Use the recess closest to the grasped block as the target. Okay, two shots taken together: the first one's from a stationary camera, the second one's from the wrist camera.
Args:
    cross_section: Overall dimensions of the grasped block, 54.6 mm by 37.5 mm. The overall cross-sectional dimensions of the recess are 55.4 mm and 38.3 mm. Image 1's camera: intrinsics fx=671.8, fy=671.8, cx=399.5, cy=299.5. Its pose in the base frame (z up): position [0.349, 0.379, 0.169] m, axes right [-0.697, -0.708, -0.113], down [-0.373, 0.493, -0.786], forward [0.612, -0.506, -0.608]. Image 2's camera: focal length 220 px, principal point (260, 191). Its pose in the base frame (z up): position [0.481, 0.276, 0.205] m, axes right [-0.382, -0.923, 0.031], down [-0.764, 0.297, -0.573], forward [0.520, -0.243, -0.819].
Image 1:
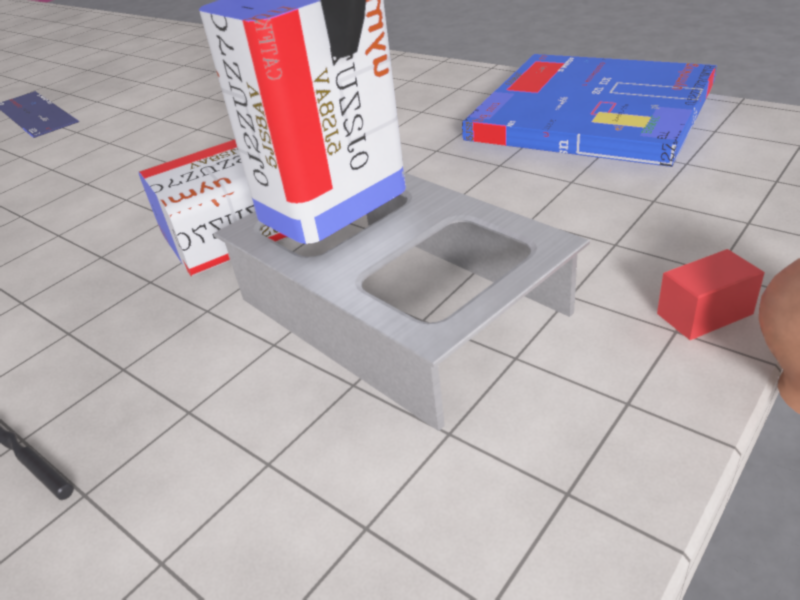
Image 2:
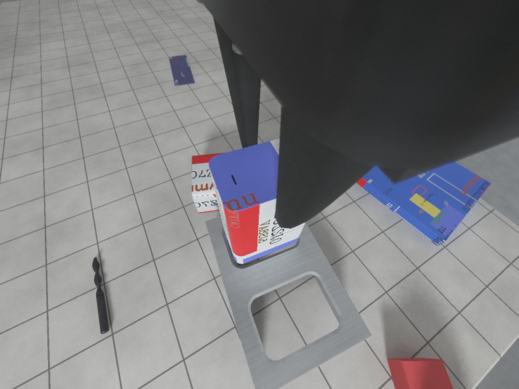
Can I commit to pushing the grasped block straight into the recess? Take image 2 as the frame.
Yes. It's lined up and straight, so guide it straight in.
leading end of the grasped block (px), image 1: (332, 201)
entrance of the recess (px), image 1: (333, 211)
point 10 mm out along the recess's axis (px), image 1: (329, 190)
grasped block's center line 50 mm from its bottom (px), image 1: (308, 79)
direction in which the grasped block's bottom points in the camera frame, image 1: [0.11, 0.79, 0.61]
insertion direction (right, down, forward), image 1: [0.11, 0.79, 0.61]
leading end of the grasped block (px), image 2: (260, 232)
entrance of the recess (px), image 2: (260, 234)
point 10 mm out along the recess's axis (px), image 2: (260, 229)
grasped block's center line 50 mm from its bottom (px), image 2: (263, 199)
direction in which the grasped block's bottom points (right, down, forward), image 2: [-0.03, 0.57, 0.82]
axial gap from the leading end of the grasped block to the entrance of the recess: 4.6 mm
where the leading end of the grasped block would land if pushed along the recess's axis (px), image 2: (260, 234)
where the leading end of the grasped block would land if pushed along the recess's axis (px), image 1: (334, 211)

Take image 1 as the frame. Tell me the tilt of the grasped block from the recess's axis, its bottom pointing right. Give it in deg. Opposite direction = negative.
0
